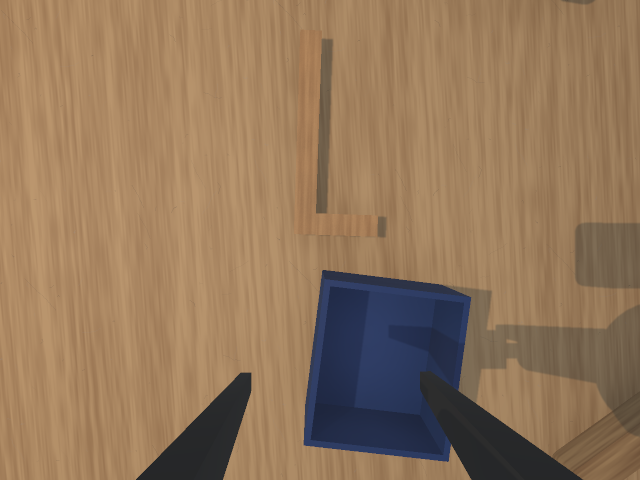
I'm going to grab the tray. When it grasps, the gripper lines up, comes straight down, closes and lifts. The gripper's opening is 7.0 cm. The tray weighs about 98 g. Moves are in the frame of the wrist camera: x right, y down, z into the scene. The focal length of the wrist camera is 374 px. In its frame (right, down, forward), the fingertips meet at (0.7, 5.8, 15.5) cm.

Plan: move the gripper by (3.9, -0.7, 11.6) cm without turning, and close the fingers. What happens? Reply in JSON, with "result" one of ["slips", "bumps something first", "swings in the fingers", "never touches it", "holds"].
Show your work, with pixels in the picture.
Open fingertips: (334, 311) and (430, 311)
Their height above the table: 1.9 cm
Way in: a finger hits the tray at (326, 313).
Answer: {"result": "bumps something first"}

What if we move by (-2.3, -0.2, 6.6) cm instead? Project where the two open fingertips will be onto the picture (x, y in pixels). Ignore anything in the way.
(233, 335) and (351, 335)

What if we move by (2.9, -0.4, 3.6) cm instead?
(320, 347) and (457, 346)

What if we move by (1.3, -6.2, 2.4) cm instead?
(287, 232) and (433, 232)

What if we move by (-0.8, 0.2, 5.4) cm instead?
(255, 348) and (380, 348)
